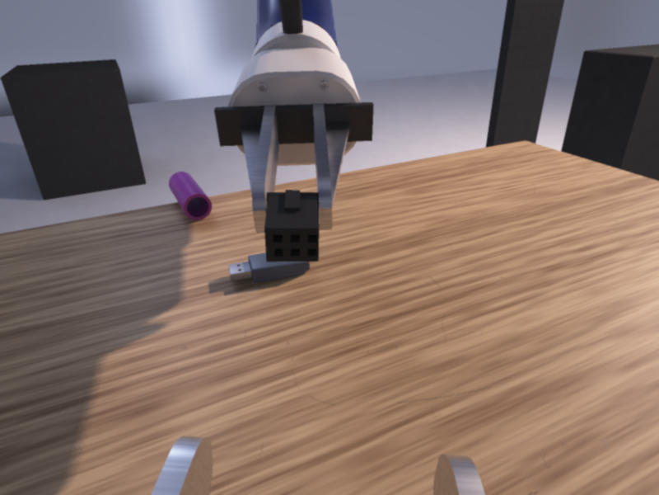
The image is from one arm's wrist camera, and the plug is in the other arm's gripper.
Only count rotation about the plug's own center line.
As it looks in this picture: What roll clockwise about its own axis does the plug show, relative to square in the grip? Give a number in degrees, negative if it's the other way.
3
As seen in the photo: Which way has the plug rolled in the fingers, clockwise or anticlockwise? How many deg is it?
3° clockwise
